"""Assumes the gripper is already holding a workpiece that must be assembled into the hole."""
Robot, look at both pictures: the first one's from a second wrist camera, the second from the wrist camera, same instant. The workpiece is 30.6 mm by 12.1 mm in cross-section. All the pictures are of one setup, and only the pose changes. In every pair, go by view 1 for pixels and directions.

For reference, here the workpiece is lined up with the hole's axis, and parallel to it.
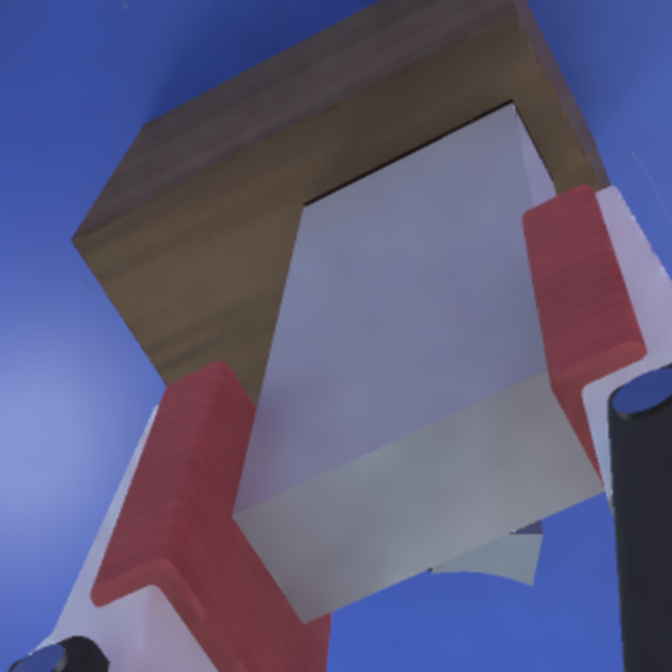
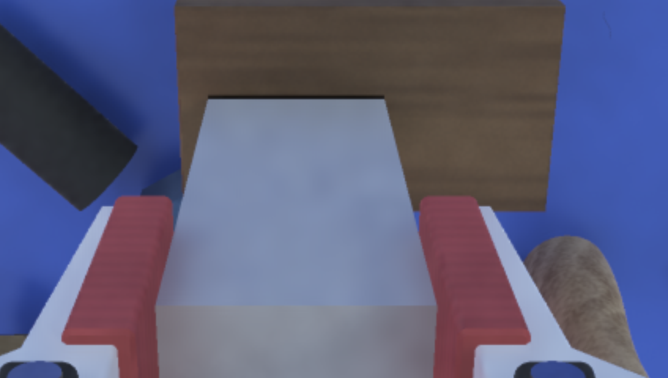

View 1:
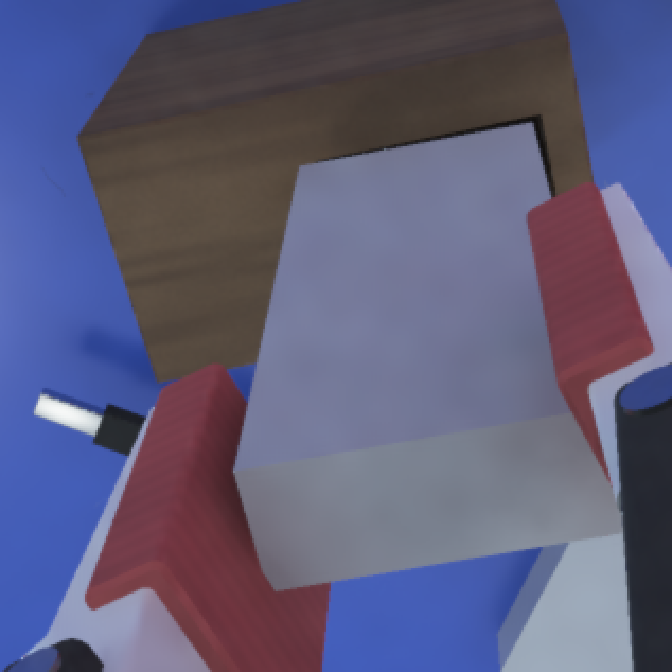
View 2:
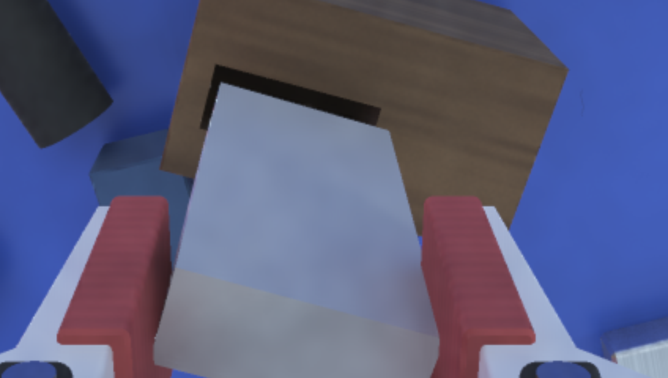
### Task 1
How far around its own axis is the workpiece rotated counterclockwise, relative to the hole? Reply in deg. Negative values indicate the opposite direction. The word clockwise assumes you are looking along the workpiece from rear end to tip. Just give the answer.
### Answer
-1
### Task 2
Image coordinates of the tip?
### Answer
(424, 188)
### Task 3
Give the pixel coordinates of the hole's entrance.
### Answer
(437, 180)
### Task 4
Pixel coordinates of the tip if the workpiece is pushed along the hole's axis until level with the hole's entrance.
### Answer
(424, 172)
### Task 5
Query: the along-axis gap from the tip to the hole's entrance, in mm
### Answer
6.3 mm
